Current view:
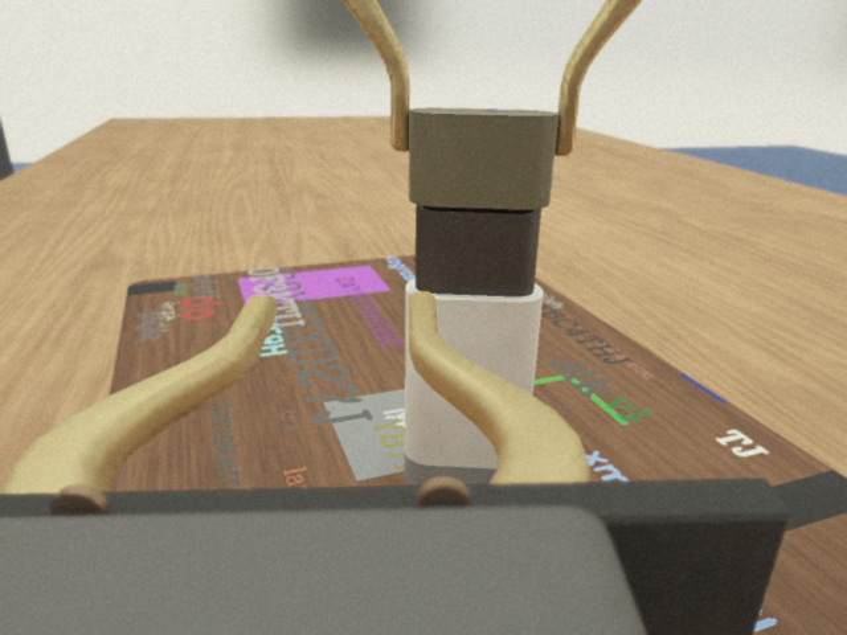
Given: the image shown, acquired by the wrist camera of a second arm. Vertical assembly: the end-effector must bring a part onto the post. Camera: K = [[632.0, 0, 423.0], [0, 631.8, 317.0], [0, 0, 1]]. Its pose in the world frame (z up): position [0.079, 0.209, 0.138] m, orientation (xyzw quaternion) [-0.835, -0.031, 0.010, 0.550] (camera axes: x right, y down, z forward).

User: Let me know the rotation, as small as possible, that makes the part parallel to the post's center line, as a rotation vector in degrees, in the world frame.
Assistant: [0, 0, 0]
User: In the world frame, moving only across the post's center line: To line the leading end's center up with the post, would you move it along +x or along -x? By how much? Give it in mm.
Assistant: 0 mm
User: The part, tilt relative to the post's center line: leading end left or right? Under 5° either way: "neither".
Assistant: neither
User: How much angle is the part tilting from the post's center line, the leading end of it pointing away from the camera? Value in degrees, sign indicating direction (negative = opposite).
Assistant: 0
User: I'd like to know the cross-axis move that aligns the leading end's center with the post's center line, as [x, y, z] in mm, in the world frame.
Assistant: [0.0, 0.0, 0.0]
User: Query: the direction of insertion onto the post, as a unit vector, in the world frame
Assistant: [0.00, 0.00, -1.00]
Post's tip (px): (478, 207)
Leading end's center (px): (478, 201)
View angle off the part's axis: 77°
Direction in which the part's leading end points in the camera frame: [-0.02, 0.92, 0.40]
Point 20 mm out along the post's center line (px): (482, 136)
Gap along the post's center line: 2 mm
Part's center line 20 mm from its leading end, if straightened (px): (482, 129)
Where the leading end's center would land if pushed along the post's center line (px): (478, 207)
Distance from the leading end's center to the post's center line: 0 mm
